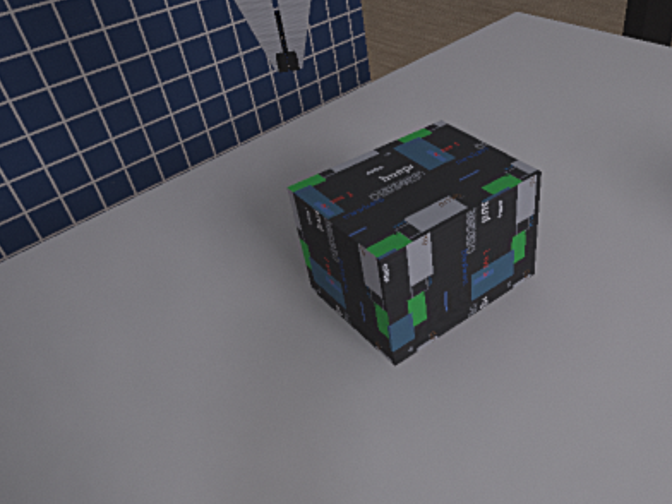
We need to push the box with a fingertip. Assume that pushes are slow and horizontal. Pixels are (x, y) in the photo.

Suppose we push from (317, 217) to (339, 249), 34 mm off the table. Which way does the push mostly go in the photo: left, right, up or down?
down

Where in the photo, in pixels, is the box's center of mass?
(420, 234)

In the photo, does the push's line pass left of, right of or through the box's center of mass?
Left of it

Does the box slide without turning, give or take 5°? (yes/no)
no
